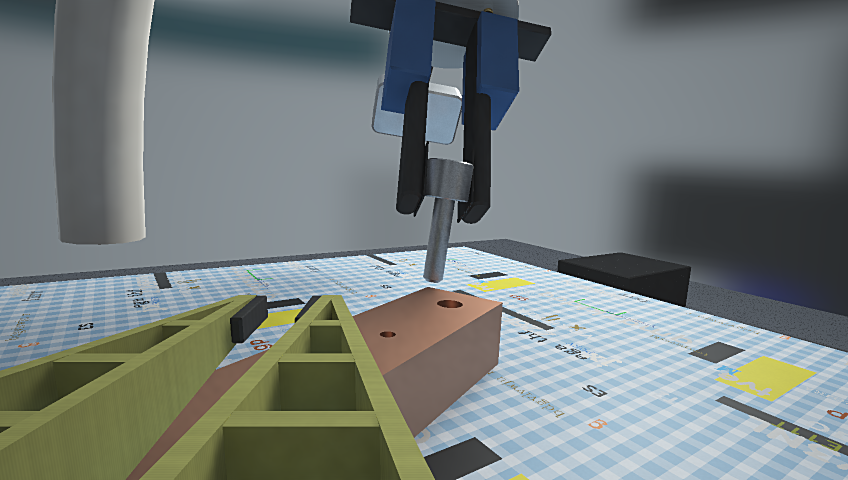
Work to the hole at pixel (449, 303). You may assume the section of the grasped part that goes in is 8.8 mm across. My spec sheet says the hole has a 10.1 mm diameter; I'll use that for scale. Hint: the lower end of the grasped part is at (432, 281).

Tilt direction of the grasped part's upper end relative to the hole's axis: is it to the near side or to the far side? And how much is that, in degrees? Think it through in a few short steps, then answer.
If it were straight, the grasped part would be seen about 75° from end-on
It's seen about 80° from end-on
Its upper end leans 80 - 75 = 5° to the far side, so its lower end points to the near side
Final answer: 5 degrees to the far side
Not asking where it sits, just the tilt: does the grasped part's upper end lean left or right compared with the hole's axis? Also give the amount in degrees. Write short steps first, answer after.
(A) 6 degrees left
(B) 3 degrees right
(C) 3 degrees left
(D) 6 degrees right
Lower end at (432, 281)
50 mm back along its center line: (449, 167)
If it were straight, that would be at (438, 165)
The difference has a component of 12.0 px right
At about 2.37 px/mm, that's 12.0 / 2.37 = 5.1 mm
Its upper end leans asin(5.1 / 50) = 6° that way, so its lower end points left
Final answer: D
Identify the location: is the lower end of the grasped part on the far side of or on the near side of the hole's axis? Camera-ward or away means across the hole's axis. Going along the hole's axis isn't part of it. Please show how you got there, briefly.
Lower end at (432, 281), hole at (449, 303)
Gap along the axis ≈ 2.4 mm
Pushed straight in, it lands at (432, 286)
Its miss has a component of 16.2 px to the far side
Scale that way ≈ 0.69 px/mm
Offset = 16.2 / 0.69 = 23.5 mm
Final answer: Far side
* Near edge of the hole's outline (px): (449, 308)
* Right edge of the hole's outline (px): (462, 304)
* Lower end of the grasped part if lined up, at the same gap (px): (450, 298)
